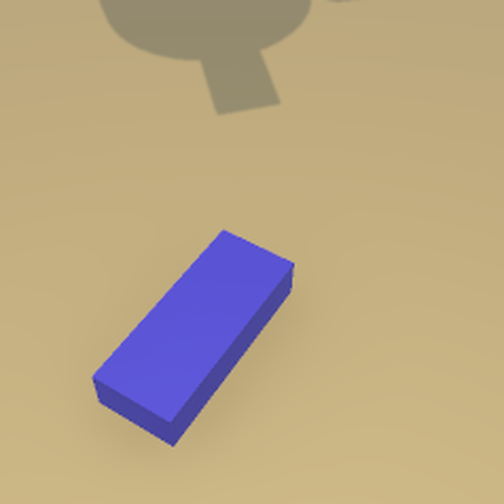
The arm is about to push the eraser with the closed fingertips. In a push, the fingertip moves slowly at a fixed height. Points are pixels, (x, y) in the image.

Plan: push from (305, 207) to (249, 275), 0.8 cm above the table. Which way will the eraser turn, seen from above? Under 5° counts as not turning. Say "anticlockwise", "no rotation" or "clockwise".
no rotation
